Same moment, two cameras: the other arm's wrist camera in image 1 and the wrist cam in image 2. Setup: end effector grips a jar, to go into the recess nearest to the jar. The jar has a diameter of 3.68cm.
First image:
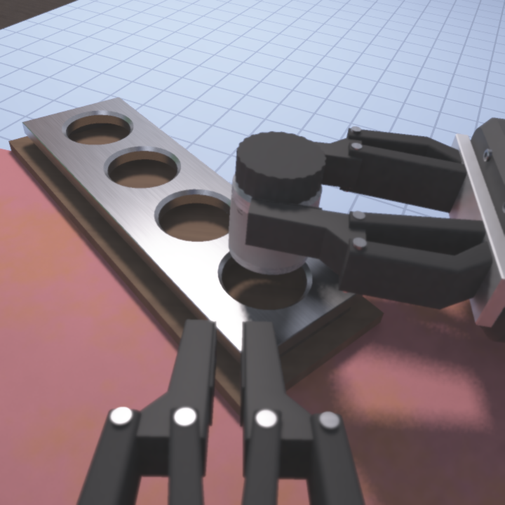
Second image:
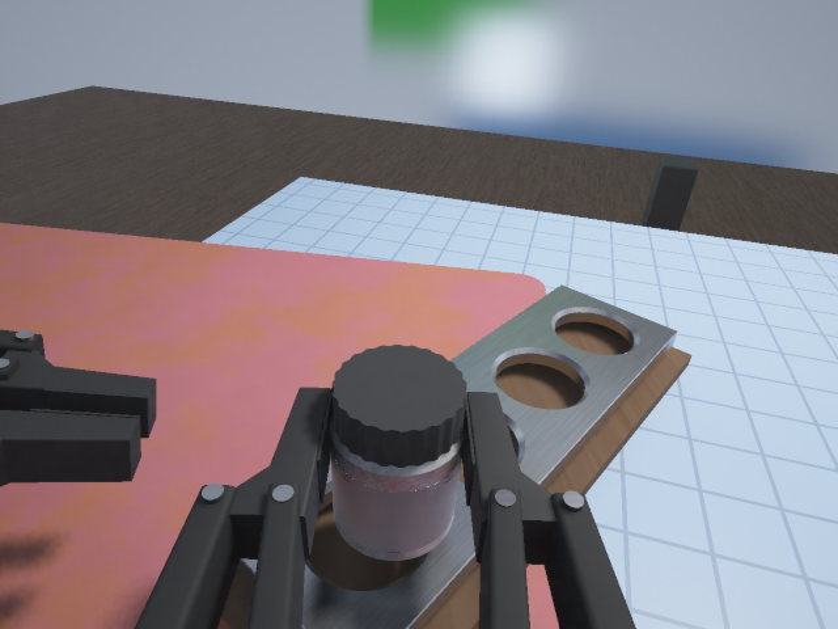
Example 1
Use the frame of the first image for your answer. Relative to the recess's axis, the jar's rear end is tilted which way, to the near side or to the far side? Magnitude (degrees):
0 degrees
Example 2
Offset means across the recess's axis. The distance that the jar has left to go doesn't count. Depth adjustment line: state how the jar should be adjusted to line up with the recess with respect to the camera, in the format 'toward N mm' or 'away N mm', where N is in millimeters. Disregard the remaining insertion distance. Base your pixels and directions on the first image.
toward 8.5 mm
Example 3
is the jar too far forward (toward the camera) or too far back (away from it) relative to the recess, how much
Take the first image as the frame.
too far back, 8.5 mm
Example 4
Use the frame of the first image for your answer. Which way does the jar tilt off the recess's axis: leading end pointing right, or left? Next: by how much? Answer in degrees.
0 degrees
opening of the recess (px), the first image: (264, 273)
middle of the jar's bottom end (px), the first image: (268, 249)
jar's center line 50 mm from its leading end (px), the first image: (281, 153)
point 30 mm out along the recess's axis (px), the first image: (271, 222)
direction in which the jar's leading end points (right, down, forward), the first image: [-0.07, 0.74, 0.67]
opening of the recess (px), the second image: (366, 525)
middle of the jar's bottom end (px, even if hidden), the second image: (393, 510)
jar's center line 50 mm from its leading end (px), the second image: (400, 383)
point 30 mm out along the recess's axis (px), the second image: (365, 457)
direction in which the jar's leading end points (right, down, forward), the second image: [-0.06, 0.84, 0.53]
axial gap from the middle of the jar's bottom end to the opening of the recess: 7.4 mm
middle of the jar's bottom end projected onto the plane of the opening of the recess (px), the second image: (393, 525)
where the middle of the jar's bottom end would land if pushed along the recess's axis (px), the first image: (266, 261)
